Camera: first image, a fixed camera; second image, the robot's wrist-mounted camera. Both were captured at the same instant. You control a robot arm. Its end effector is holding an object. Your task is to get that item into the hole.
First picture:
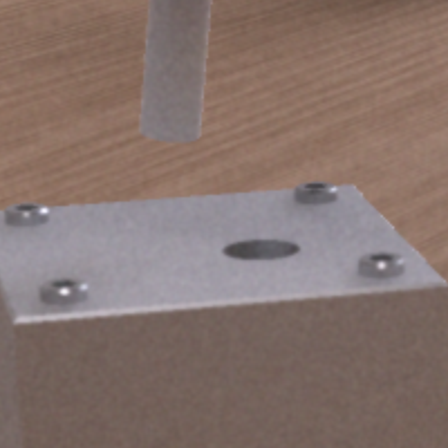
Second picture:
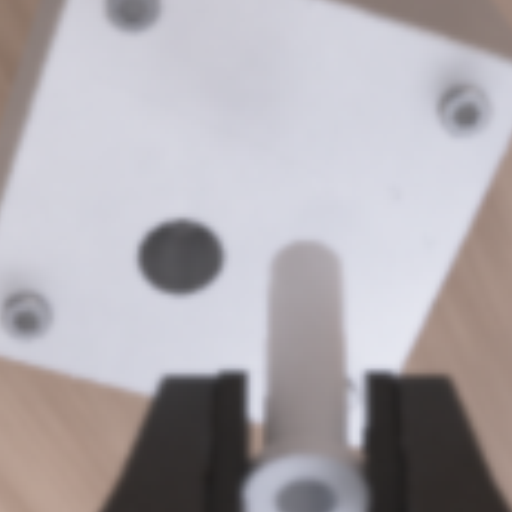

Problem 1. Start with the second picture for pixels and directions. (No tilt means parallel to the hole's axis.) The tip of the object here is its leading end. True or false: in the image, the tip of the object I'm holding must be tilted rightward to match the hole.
False

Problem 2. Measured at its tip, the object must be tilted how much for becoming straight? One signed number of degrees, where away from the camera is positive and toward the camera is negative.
+4°

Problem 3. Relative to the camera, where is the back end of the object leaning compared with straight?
Away from the camera

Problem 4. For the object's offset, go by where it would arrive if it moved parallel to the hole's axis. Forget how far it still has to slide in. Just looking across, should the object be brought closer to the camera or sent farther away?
farther away

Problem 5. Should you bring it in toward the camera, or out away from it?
Out away from it

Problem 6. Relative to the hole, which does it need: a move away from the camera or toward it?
away

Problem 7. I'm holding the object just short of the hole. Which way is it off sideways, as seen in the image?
Right.

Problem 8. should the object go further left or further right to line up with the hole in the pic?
further left
